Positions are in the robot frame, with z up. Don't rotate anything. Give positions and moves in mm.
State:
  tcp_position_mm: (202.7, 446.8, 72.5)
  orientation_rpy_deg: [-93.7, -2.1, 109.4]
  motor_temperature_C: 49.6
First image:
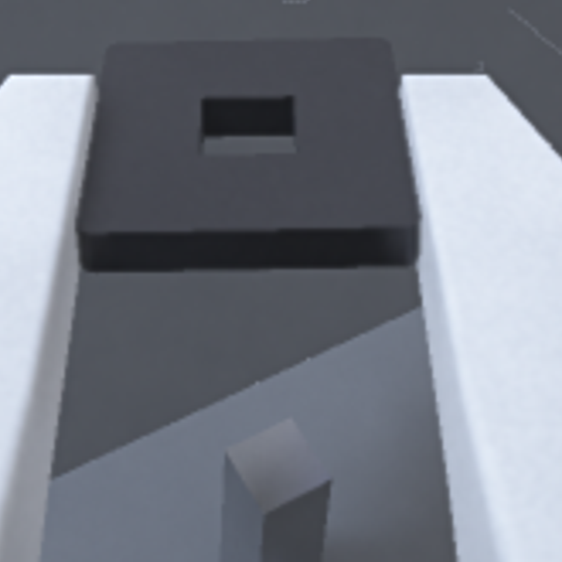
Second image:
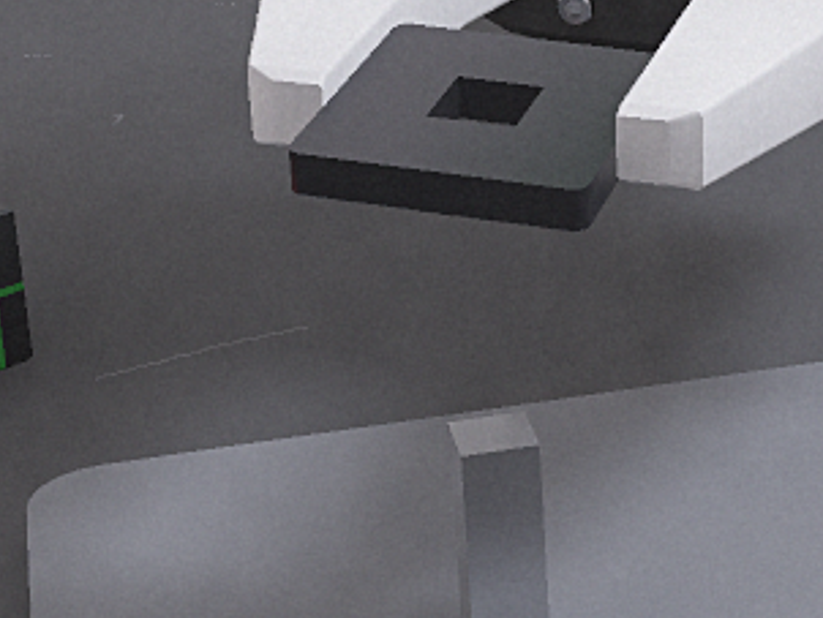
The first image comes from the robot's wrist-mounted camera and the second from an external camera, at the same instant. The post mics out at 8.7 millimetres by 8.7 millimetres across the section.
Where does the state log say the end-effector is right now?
(202.7, 446.8, 72.5)

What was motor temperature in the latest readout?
49.6 C

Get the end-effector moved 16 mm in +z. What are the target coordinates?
(202.7, 446.8, 88.5)
